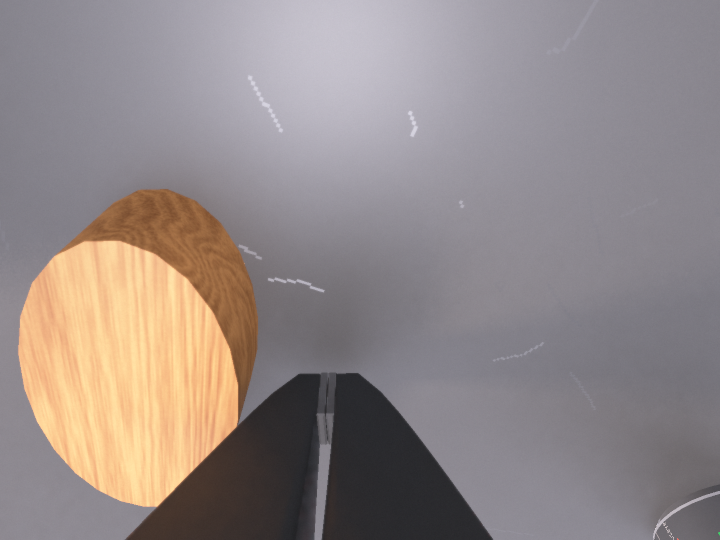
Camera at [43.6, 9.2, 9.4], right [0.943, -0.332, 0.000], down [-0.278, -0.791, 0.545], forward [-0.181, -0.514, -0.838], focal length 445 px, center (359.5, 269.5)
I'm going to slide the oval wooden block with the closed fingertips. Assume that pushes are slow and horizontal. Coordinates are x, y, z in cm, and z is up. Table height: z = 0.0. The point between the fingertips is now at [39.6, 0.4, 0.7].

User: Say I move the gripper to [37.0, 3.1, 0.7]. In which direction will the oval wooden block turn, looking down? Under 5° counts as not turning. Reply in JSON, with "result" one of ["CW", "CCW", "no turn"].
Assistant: {"result": "CCW"}

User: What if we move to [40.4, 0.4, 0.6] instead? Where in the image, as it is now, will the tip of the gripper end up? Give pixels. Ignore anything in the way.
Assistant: [359, 378]

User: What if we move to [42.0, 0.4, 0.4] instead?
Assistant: [410, 361]

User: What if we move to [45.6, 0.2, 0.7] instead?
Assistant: [548, 339]

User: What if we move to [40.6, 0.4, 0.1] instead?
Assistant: [365, 364]
